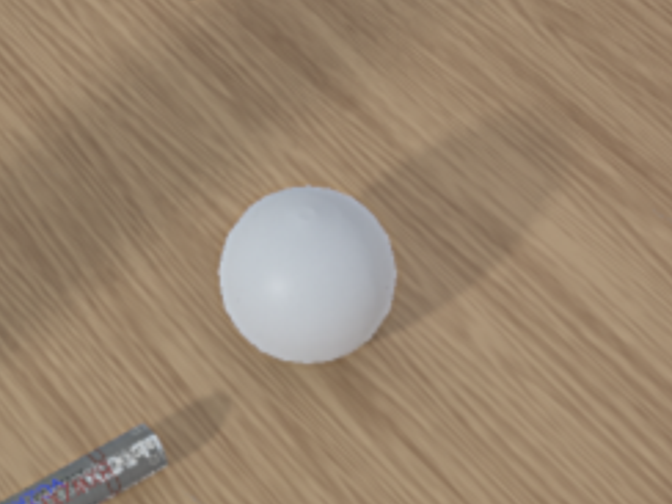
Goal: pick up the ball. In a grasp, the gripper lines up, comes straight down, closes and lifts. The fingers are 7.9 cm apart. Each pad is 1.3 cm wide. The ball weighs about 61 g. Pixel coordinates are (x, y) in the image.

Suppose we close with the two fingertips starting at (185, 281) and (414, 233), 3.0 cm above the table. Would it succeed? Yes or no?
Yes
